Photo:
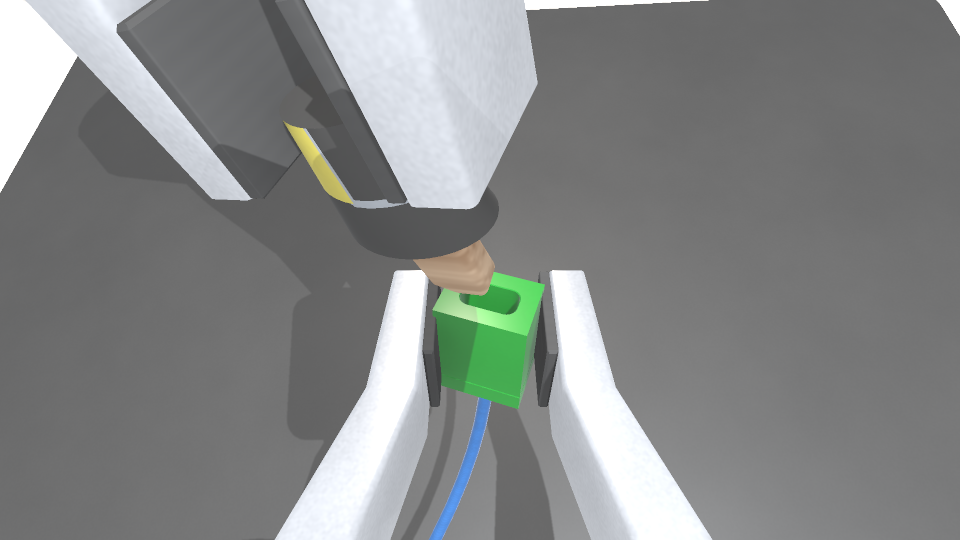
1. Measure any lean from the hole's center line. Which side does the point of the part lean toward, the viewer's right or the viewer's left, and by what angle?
The viewer's right, 20°

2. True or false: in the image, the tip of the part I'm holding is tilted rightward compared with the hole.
True

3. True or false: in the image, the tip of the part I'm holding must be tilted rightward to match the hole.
False

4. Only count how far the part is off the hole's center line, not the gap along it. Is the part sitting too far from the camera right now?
No

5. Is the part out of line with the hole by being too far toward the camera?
Yes

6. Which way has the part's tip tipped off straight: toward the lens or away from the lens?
Away from the lens, by 12°.

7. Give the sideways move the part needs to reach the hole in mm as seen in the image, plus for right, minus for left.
+3.5 mm
